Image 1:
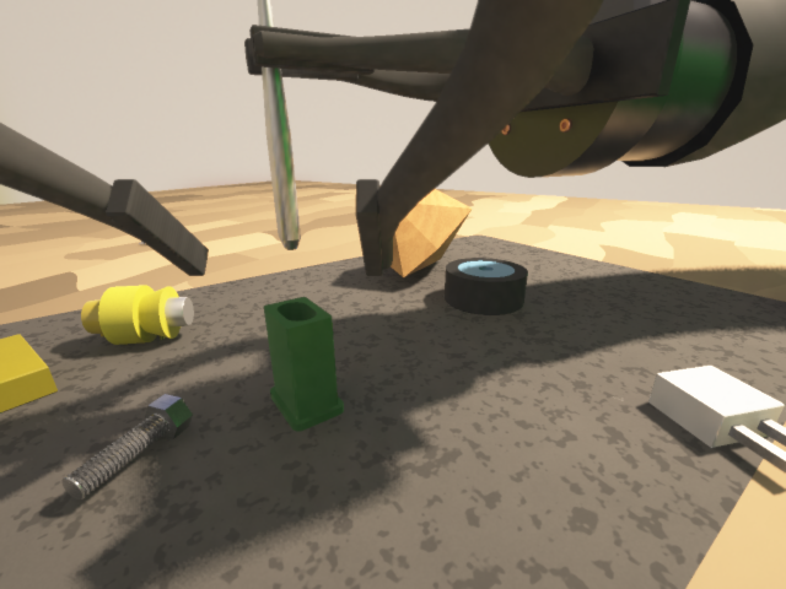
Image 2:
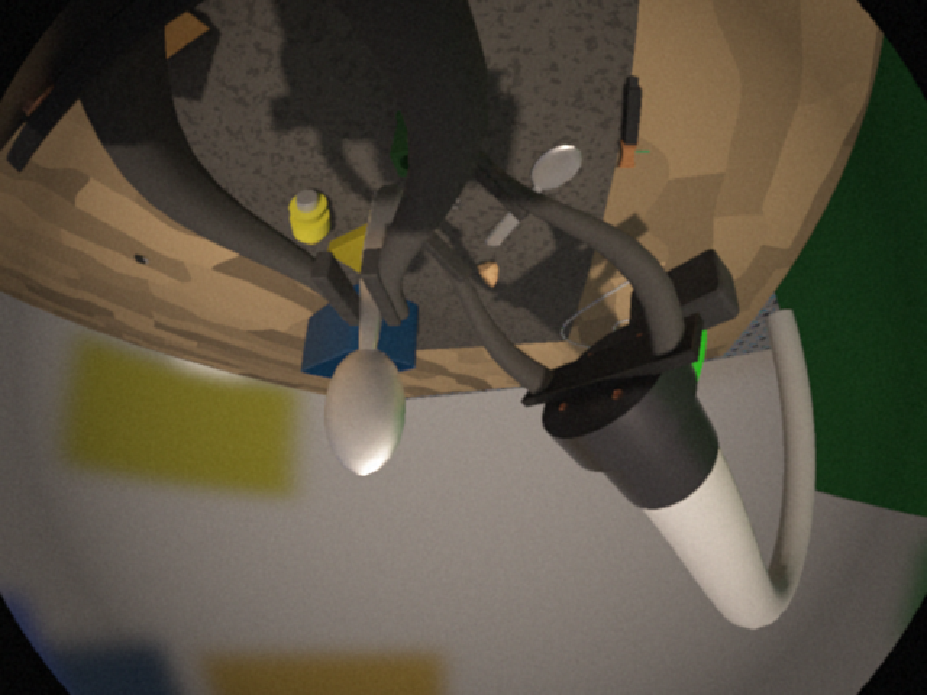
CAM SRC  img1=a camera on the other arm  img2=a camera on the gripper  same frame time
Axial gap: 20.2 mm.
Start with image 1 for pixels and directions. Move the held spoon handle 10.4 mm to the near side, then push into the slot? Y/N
No. Twist the held spoon handle 9.2 degrees counterclockwise, as seen from its back end. Then make that move, and push it straight in.
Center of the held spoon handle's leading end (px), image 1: (290, 247)
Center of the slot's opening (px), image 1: (296, 311)
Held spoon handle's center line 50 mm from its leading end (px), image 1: (273, 87)
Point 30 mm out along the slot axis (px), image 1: (287, 225)
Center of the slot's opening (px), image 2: (417, 161)
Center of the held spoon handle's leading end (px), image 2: (390, 187)
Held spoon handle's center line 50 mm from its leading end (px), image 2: (374, 286)
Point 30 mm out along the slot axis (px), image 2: (411, 205)
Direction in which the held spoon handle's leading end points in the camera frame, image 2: [0.00, -0.95, 0.31]
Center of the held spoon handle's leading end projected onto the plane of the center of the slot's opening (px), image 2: (395, 159)
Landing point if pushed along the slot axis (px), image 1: (296, 300)
